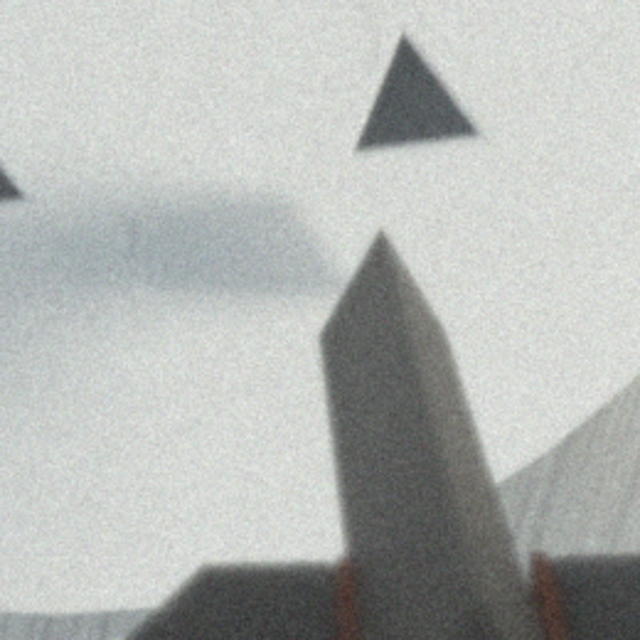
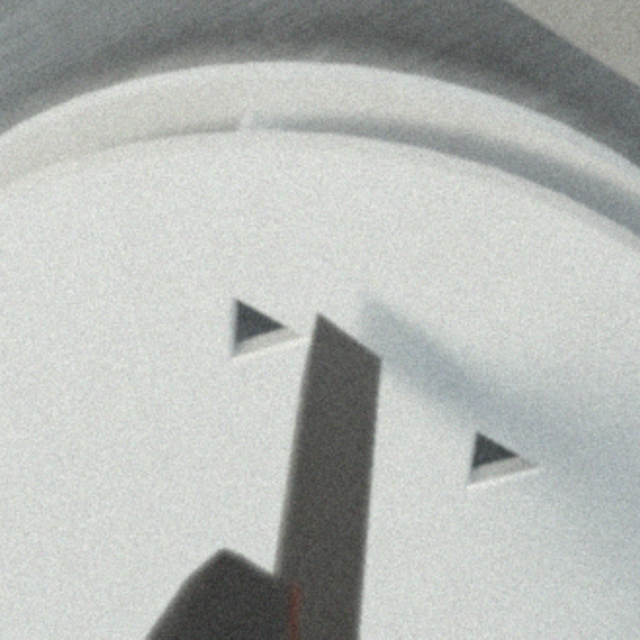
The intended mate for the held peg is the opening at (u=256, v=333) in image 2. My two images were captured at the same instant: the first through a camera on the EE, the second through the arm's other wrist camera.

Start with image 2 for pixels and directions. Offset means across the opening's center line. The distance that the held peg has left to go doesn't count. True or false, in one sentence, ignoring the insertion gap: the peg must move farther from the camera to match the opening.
True, it must move farther from the camera.
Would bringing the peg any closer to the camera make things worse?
Yes
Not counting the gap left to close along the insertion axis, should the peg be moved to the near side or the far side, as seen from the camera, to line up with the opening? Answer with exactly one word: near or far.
far
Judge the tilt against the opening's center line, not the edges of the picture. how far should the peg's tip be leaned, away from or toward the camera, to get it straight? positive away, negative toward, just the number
-5°
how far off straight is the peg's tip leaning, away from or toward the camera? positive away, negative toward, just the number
+5°
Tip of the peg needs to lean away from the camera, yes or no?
No
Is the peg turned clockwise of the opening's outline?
Yes.
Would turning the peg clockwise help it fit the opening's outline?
No.
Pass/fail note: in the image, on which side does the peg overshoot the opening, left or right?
Right
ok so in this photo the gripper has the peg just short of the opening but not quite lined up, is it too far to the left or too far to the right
too far to the right
